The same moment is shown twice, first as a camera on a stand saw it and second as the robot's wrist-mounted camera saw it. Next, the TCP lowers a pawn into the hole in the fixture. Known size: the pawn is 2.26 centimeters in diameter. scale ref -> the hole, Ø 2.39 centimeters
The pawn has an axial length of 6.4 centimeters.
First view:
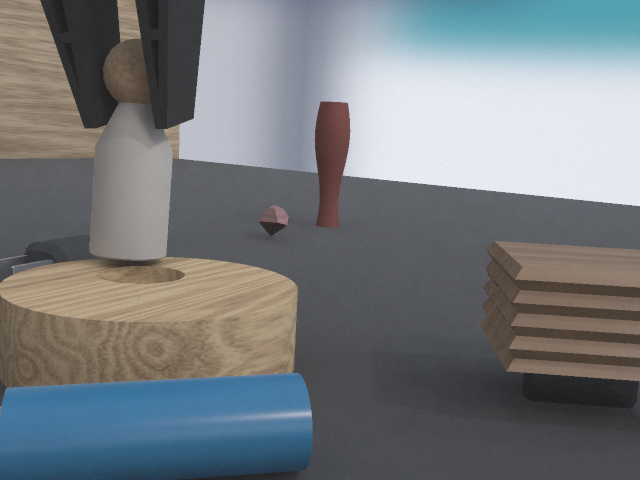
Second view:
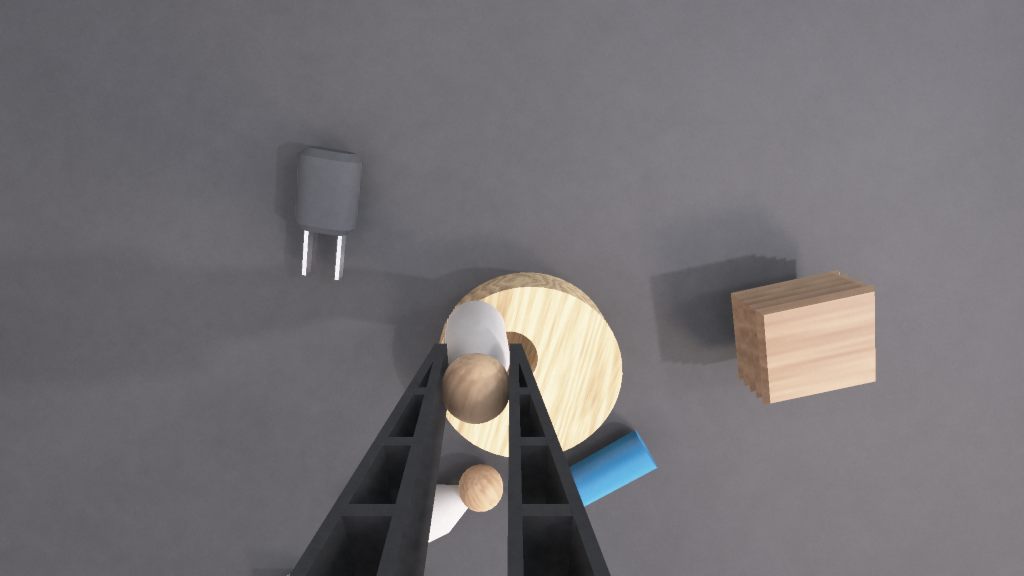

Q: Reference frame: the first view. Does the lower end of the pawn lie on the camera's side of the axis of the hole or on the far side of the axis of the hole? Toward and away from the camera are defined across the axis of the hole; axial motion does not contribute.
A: far side

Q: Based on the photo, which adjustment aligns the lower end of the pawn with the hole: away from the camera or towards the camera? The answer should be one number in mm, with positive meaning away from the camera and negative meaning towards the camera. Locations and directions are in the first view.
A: -18.6

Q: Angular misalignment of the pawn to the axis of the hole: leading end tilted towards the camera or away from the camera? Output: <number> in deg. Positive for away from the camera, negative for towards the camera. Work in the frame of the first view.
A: -1.4

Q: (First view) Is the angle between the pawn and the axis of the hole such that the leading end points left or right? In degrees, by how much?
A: 2.5 degrees left

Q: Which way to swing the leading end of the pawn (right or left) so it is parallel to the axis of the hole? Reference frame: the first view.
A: right
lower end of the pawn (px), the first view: (128, 254)
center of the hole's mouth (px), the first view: (141, 274)
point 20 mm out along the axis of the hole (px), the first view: (142, 203)
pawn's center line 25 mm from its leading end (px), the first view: (133, 171)
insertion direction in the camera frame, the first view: [-0.05, 0.99, 0.15]
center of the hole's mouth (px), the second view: (508, 359)
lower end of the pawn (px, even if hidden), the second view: (475, 328)
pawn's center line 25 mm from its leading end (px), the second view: (475, 351)
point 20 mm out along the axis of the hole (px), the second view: (510, 382)
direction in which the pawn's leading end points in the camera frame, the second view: [-0.07, -0.25, 0.97]
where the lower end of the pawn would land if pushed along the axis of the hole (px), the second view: (475, 326)
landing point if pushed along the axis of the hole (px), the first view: (128, 261)
